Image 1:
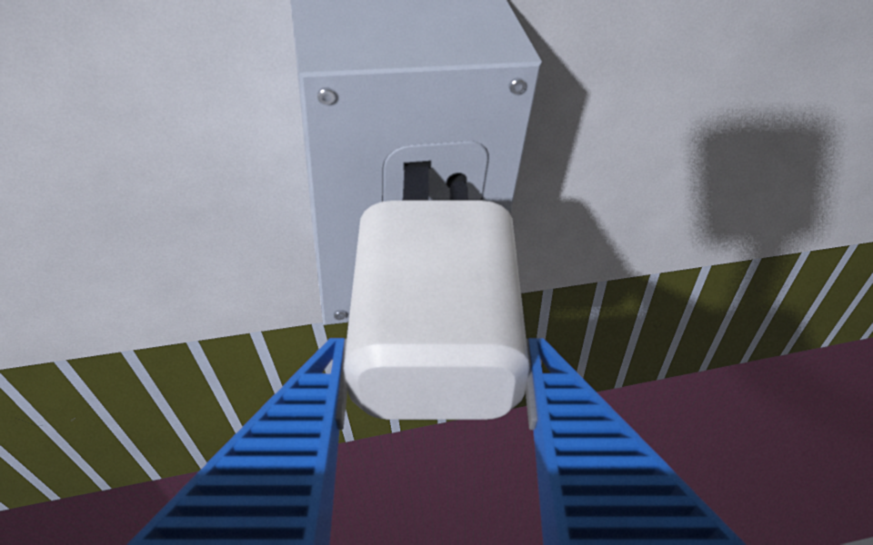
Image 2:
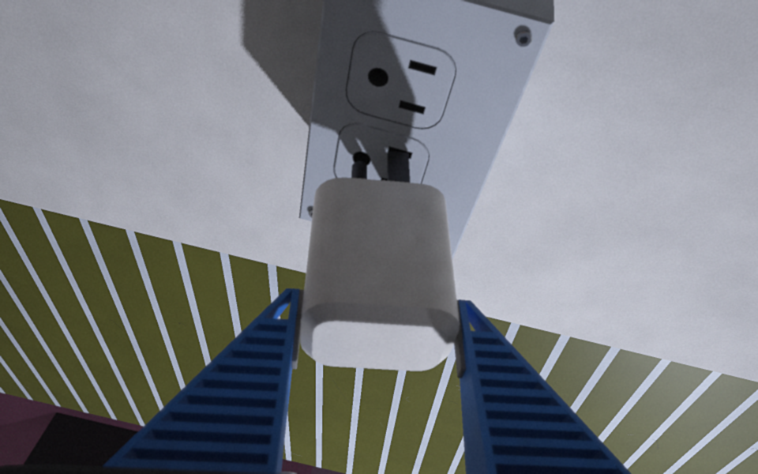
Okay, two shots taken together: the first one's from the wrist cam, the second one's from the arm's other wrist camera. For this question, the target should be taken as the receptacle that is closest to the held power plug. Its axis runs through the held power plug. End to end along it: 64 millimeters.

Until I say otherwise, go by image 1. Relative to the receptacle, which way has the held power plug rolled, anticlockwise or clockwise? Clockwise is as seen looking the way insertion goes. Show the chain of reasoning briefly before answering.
Across its tip, its midline runs from [405, 187] to [467, 187]
Matched to the receptacle, that would run from [405, 185] to [467, 188]
So it's rolled about 4° anticlockwise
So: anticlockwise
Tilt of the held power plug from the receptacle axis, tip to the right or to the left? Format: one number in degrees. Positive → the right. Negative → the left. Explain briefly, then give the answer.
Tip at [436, 187]
50 mm back along its center line: [436, 339]
If it were straight, that would be at [482, 337]
The difference has a component of 44.5 px to the left
At about 4.65 px/mm, that's 44.5 / 4.65 = 9.6 mm
Its rear end leans asin(9.6 / 50) = 11° that way, so its tip points to the right
So: 11
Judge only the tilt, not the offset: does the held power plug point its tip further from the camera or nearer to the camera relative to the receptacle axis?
further
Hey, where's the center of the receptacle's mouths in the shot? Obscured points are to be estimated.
[435, 182]
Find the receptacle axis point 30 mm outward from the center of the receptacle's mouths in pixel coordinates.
[460, 264]
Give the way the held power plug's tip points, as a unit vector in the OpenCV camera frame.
[0.00, -0.74, 0.67]
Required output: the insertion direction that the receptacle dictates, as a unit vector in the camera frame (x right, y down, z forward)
[-0.20, -0.73, 0.65]
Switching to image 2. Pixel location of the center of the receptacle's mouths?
[379, 164]
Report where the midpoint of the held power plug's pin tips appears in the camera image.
[378, 167]
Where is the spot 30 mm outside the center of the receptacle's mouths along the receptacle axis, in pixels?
[358, 231]
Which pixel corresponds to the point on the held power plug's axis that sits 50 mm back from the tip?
[378, 300]
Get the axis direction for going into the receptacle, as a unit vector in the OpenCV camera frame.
[0.20, -0.70, 0.68]
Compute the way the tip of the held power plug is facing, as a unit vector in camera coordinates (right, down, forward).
[0.00, -0.74, 0.67]
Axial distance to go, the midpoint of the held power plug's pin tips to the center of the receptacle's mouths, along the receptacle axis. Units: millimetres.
1.8 mm
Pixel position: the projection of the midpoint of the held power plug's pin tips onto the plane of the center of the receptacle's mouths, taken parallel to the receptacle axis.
[379, 164]
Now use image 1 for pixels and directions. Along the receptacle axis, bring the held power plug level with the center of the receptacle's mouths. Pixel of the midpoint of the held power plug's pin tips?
[435, 182]
